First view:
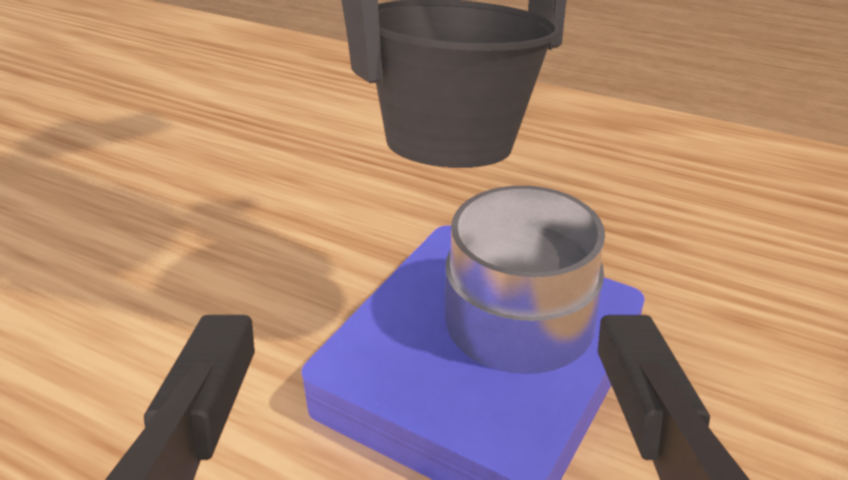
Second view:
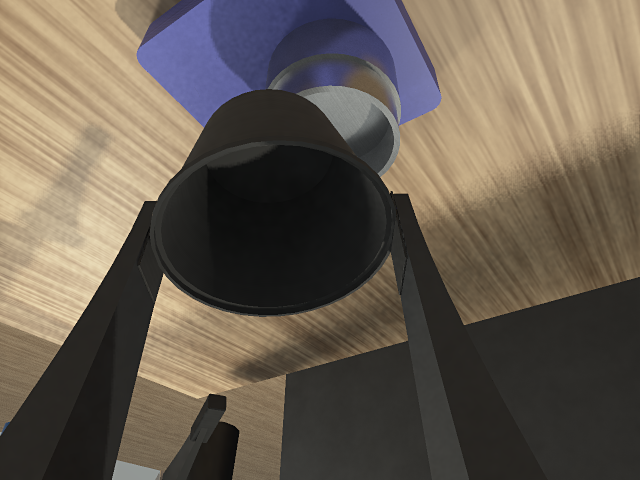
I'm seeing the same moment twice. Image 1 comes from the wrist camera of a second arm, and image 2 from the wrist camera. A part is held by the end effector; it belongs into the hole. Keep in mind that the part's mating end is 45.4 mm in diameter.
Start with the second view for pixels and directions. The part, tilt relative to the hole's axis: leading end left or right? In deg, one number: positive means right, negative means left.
-8
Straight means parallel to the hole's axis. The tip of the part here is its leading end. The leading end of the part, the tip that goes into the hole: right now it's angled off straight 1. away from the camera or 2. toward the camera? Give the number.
1
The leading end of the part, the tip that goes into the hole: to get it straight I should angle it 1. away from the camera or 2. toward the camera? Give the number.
2
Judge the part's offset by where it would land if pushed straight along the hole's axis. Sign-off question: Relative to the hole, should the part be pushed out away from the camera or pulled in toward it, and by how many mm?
Out away from the camera, 21.2 mm
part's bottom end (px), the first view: (449, 143)
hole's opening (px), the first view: (527, 227)
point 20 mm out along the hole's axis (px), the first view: (531, 182)
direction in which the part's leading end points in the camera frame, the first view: [-0.06, 0.88, 0.47]
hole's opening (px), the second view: (331, 145)
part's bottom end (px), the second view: (269, 151)
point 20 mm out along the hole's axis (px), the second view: (331, 179)
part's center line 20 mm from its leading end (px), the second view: (273, 188)
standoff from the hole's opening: 30.1 mm
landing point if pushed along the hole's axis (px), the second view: (276, 98)
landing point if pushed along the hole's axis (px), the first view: (448, 211)
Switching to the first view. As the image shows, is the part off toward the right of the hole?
No
